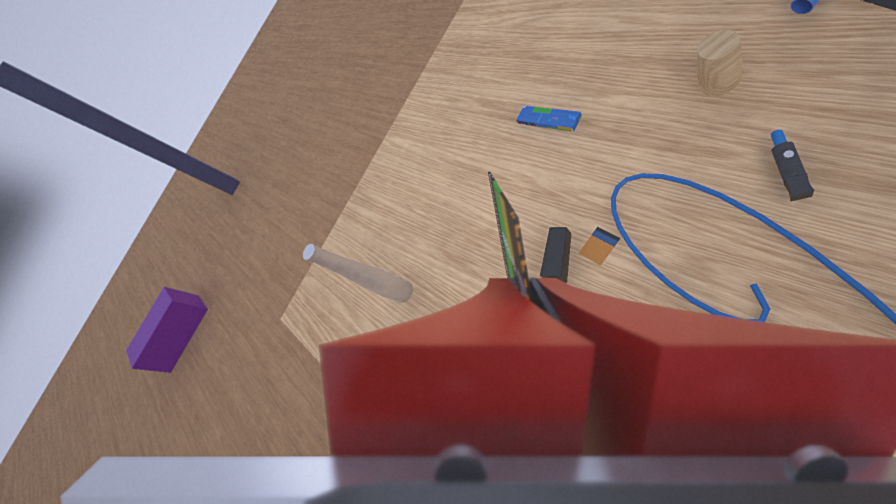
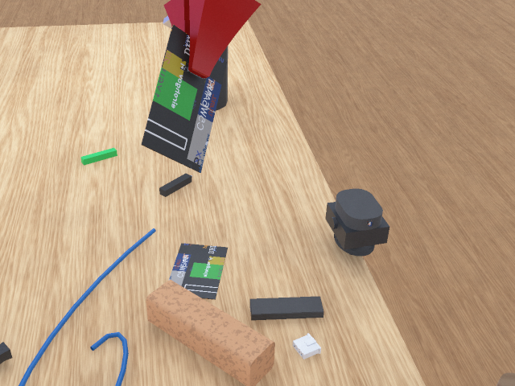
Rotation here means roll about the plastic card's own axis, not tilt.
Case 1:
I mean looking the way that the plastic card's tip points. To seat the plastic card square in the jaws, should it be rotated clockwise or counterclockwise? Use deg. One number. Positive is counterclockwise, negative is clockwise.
-12
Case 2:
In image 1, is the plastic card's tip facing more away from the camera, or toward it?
Away
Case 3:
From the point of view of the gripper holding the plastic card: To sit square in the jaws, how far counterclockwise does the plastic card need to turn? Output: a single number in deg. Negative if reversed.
-12
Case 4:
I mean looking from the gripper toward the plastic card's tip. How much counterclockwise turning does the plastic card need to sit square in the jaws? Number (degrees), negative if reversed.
-12
